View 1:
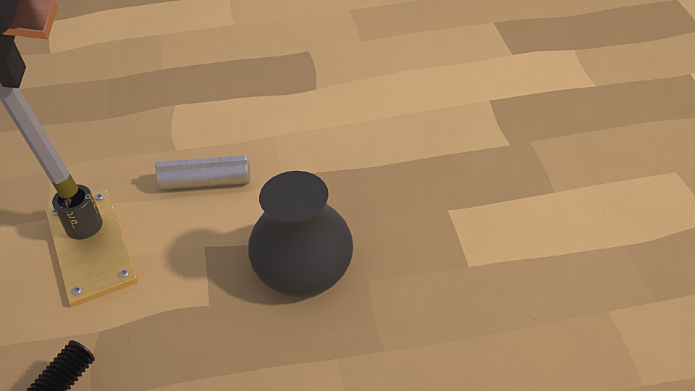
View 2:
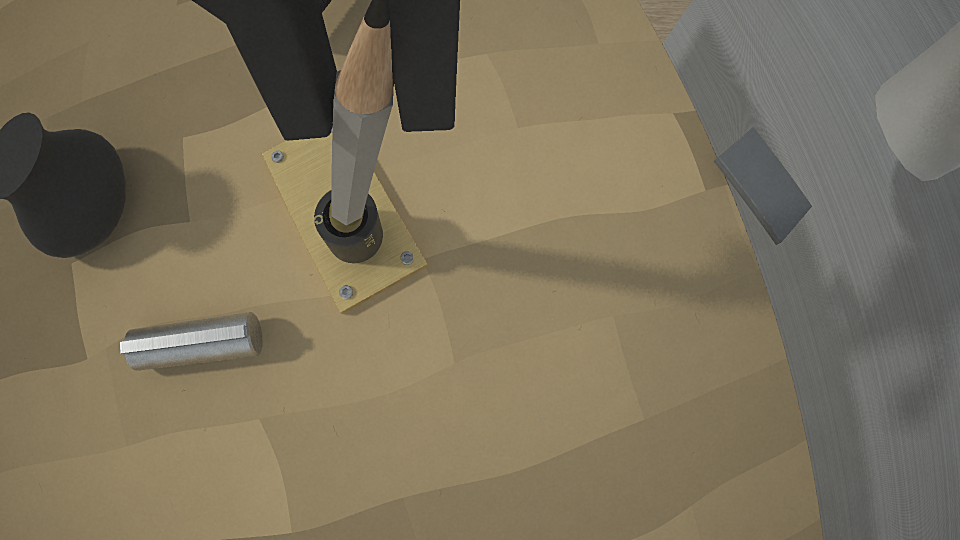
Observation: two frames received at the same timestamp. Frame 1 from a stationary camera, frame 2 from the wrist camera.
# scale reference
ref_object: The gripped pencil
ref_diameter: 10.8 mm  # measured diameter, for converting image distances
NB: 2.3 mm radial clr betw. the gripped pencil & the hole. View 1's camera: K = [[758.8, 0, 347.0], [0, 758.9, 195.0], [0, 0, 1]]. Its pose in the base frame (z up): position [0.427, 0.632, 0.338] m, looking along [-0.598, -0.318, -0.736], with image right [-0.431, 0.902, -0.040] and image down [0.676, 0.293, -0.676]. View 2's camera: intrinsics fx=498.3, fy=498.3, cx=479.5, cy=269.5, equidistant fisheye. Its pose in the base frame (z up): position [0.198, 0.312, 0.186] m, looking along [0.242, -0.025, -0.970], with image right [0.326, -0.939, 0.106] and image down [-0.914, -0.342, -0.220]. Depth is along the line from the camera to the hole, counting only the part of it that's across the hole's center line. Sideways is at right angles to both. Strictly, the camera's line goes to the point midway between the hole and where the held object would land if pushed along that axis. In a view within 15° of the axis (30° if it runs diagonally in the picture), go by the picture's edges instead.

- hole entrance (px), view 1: (71, 197)
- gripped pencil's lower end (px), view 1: (69, 193)
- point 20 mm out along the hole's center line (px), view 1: (60, 173)
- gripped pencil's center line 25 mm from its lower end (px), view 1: (49, 159)
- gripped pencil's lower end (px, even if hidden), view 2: (346, 216)
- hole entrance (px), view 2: (345, 215)
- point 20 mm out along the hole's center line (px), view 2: (335, 193)
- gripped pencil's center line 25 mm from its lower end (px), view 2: (348, 196)
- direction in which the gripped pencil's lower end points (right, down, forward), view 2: [-0.29, 0.13, 0.95]
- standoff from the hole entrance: 0.0024 m
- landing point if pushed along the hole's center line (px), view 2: (347, 219)
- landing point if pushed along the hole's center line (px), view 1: (71, 195)

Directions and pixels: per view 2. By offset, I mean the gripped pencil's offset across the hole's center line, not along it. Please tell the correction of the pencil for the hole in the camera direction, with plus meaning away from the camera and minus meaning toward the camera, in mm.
+1.6 mm

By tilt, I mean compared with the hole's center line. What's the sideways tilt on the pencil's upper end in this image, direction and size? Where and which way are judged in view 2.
Right, 7°

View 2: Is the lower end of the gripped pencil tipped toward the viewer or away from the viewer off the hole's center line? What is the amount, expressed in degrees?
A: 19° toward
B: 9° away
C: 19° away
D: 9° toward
B

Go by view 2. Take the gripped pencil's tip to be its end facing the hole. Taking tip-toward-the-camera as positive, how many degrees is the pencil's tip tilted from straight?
-9 degrees

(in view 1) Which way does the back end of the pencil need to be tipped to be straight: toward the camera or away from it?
The back end needs to be tipped toward the camera.

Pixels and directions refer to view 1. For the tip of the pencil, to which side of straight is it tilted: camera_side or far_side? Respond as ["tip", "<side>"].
["tip", "camera_side"]

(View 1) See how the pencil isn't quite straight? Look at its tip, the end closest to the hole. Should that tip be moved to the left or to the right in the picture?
Left

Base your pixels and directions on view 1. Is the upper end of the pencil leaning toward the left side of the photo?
Yes
